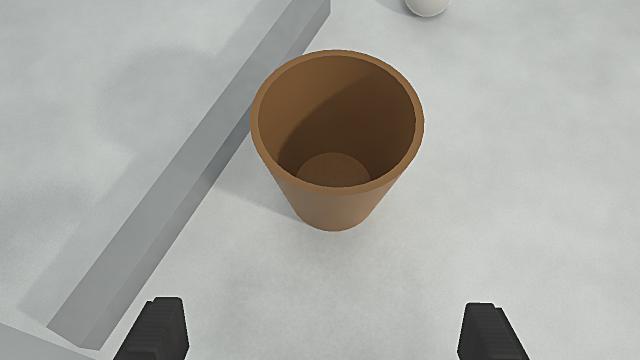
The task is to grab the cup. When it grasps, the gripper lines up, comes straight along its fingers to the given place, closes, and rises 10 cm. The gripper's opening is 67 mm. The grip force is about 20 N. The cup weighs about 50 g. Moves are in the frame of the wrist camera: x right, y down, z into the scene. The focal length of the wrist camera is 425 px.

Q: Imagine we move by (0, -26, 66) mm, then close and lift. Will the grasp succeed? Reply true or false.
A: false

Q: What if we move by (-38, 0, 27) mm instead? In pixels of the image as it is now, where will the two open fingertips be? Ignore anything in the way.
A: (91, 293) and (308, 297)

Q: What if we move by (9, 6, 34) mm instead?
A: (248, 305) and (454, 309)

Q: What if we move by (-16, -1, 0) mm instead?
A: (122, 318) and (396, 323)

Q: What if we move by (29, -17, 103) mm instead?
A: (311, 217) and (449, 219)

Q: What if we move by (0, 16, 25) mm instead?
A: (212, 348) and (433, 352)

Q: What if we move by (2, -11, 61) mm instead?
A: (240, 242) and (413, 245)

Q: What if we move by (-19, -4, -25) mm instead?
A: (42, 343) and (400, 350)
